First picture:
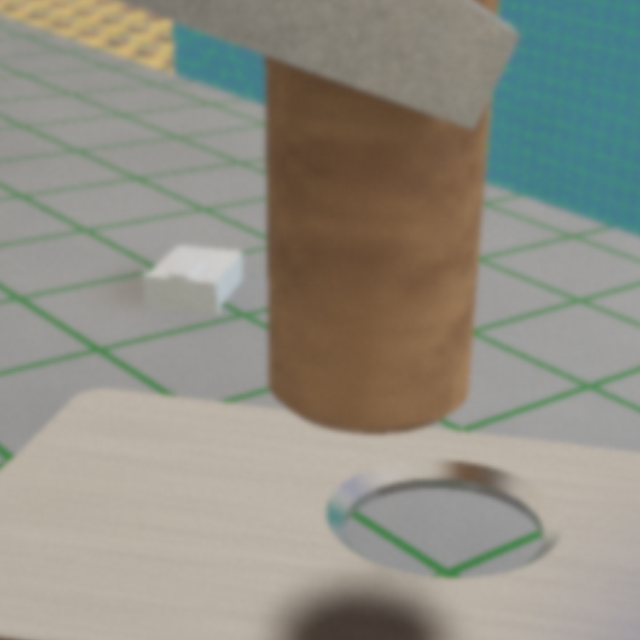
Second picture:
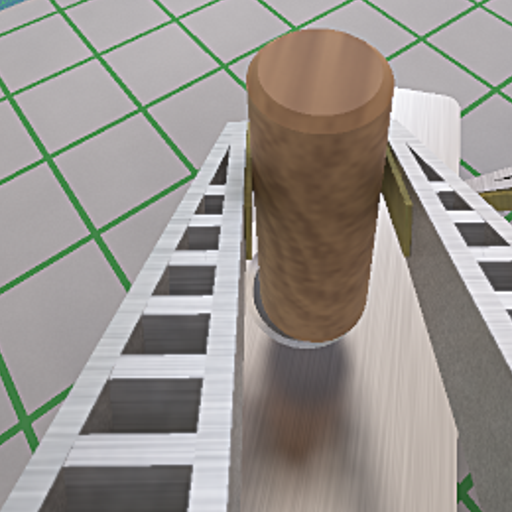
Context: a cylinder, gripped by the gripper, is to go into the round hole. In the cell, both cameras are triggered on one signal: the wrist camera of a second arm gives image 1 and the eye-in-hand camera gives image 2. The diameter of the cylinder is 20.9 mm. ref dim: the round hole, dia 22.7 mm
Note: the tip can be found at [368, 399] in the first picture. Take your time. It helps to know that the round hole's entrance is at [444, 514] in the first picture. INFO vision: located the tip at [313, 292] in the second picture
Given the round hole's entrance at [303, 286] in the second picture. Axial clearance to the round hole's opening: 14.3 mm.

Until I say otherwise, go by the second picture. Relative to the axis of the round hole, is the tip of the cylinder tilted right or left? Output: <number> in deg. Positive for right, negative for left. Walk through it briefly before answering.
Tip at [313, 292]
50 mm back along its center line: [318, 121]
If it were straight, that would be at [325, 122]
The difference has a component of 7.4 px left
At about 6.69 px/mm, that's 7.4 / 6.69 = 1.1 mm
Its tail end leans asin(1.1 / 50) = 1° that way, so its tip points right
=> 1
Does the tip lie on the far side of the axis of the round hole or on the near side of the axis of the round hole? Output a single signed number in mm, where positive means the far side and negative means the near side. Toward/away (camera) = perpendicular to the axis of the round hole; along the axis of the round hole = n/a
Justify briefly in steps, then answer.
The second picture: tip at [313, 292], round hole at [303, 286]
The first picture: tip at [368, 399], round hole at [444, 514]
Let g be the gap along the axis, d the offset away from the second picture's camera, and s the offset to the right in the second picture
s ≈ 2.1 mm
In the second picture it looks -0.9 mm out along the axis: 0.48 g + 0.88 d - 0.01 s = -0.9
In the first picture it looks 11.5 mm out along the axis: 0.87 g - 0.49 s = 11.5
Solving: g = 14.4 mm, d = -8.9 mm
=> -8.9
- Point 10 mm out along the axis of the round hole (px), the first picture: [450, 433]
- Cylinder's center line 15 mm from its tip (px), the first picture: [373, 259]
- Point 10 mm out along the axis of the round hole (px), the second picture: [304, 262]
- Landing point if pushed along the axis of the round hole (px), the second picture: [310, 327]
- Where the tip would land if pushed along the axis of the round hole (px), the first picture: [365, 518]
